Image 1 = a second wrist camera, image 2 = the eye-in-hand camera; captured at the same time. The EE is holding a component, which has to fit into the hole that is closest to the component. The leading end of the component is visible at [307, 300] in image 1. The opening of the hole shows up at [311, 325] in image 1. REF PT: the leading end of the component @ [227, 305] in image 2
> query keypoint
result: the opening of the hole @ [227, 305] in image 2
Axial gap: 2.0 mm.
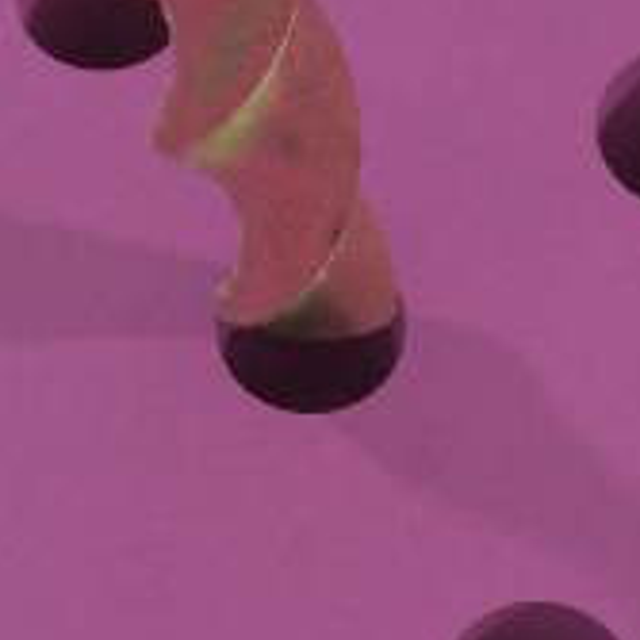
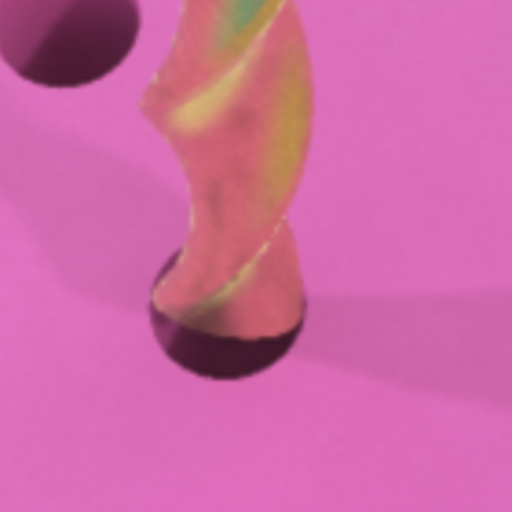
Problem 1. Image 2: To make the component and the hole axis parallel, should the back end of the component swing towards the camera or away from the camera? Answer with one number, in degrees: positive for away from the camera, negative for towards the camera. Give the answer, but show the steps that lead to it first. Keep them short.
Leading end at [227, 305]
30 mm back along its center line: [226, 91]
If it were straight, that would be at [181, 133]
The difference has a component of 31.4 px away from the camera
At about 15.18 px/mm, that's 31.4 / 15.18 = 2.1 mm
Its back end leans asin(2.1 / 30) = 4° that way, so its leading end points towards the camera
Answer: -4
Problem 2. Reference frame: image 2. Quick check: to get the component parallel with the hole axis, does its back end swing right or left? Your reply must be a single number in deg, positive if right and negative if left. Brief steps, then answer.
Leading end at [227, 305]
30 mm back along its center line: [226, 91]
If it were straight, that would be at [181, 133]
The difference has a component of 53.8 px right
At about 16.74 px/mm, that's 53.8 / 16.74 = 3.2 mm
Its back end leans asin(3.2 / 30) = 6° that way, so its leading end points left
Answer: -6
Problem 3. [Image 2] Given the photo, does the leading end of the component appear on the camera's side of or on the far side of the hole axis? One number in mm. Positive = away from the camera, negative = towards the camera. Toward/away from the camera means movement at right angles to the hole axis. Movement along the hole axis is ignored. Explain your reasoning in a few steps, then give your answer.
Image 2: leading end at [227, 305], hole at [227, 305]
Image 1: leading end at [307, 300], hole at [311, 325]
Let g be the gap along the axis, d the offset away from image 2's camera, and s the offset to the right in image 2
s ≈ 0.0 mm
In image 2 it looks 0.0 mm out along the axis: 0.35 g + 0.94 d = 0.0
In image 1 it looks 1.5 mm out along the axis: 0.4 g - 0.89 d - 0.22 s = 1.5
Solving: g = 2.1 mm, d = -0.8 mm
Answer: -0.8
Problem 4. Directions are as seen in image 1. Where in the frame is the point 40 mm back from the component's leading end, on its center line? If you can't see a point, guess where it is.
[224, 30]
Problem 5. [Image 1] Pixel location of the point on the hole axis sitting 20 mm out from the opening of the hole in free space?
[307, 177]
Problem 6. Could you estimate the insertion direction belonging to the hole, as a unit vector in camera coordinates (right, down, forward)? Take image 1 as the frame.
[0.06, 0.35, 0.94]
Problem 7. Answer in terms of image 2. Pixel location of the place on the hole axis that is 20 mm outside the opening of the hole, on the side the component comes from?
[199, 199]
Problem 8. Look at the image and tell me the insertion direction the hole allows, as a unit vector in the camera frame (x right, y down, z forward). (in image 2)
[0.06, 0.35, 0.94]
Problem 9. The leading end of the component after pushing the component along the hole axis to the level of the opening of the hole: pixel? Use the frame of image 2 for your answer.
[229, 315]
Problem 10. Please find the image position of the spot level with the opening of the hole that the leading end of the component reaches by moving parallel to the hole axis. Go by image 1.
[308, 313]
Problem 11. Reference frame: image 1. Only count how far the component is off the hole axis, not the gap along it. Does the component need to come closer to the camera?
Yes.
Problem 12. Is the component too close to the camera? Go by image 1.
No.
